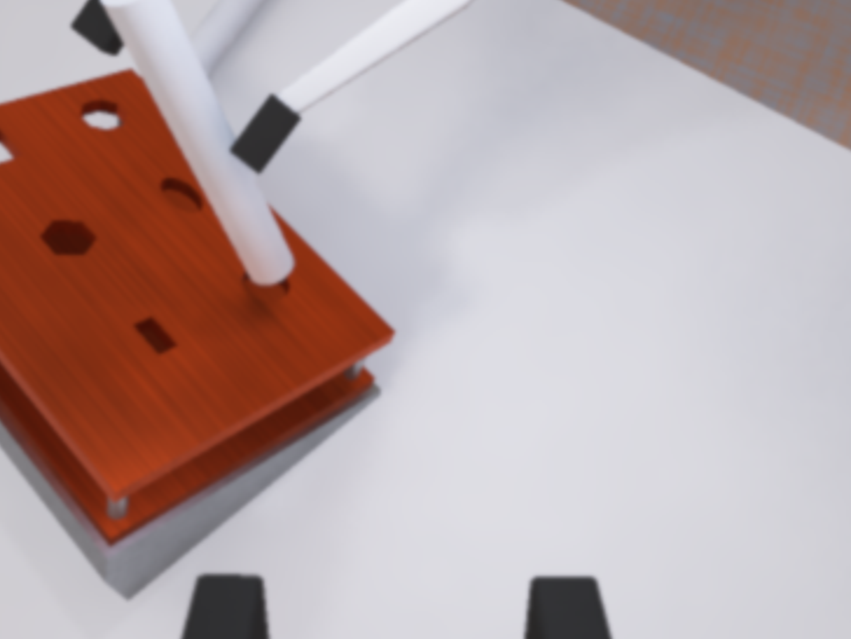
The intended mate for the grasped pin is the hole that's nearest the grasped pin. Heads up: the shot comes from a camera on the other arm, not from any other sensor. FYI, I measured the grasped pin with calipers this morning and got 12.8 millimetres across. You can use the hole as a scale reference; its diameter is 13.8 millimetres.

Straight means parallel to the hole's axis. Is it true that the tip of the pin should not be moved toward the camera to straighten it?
No

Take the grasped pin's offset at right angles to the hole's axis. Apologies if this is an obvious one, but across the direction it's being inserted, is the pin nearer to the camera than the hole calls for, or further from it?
nearer

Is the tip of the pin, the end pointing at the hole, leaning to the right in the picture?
Yes
